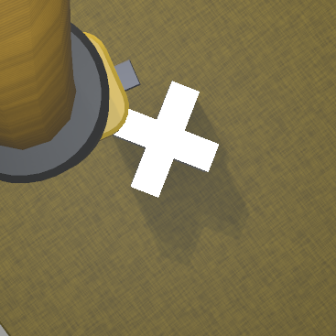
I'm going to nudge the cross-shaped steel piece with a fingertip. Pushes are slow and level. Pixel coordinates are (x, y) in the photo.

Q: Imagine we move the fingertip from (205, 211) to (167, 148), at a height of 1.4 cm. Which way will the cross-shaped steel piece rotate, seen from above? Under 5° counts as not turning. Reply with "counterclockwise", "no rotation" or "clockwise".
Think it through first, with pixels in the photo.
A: In the photo, it goes mostly up.
The center of mass is at (164, 139).
The push's line passes through the center of mass.
Pushing up, through the center of mass, slides it with almost no turn.
Answer: no rotation
